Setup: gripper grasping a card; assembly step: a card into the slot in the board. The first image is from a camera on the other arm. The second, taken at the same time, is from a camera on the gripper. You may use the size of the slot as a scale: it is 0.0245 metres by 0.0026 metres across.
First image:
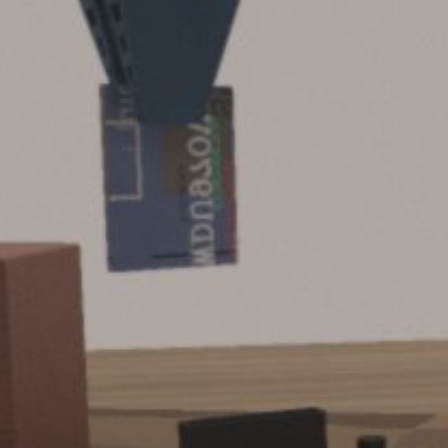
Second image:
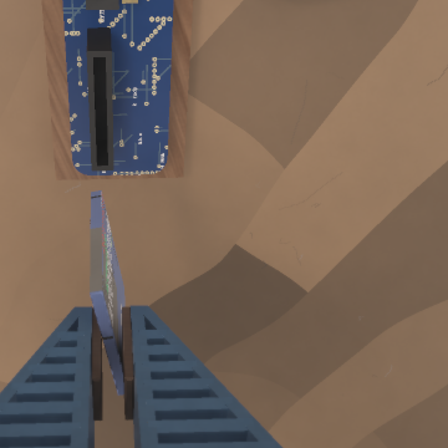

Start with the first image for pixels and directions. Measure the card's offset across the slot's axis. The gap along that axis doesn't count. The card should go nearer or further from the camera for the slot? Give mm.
Further, 5 mm.

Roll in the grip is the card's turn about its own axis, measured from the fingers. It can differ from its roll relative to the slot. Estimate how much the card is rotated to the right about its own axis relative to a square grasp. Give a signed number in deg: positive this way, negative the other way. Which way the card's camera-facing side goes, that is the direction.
10

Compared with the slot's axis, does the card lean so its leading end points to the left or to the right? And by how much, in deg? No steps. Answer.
0°

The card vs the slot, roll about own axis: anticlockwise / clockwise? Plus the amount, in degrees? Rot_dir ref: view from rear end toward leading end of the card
anticlockwise, 10°
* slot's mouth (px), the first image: (253, 416)
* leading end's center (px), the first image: (174, 267)
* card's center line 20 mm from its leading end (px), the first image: (170, 154)
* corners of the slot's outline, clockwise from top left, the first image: (186, 421), (312, 408), (317, 410), (190, 424)
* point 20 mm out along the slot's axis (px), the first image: (250, 310)
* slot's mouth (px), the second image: (101, 114)
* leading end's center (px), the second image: (108, 242)
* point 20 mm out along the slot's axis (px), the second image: (101, 158)
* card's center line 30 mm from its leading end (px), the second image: (110, 340)
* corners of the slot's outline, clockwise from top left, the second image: (93, 57), (105, 57), (108, 165), (96, 165)
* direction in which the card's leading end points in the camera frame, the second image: [-0.02, -0.69, 0.72]
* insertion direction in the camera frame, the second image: [-0.02, -0.69, 0.72]
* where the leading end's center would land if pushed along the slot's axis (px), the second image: (106, 172)
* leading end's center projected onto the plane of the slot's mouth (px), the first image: (180, 425)
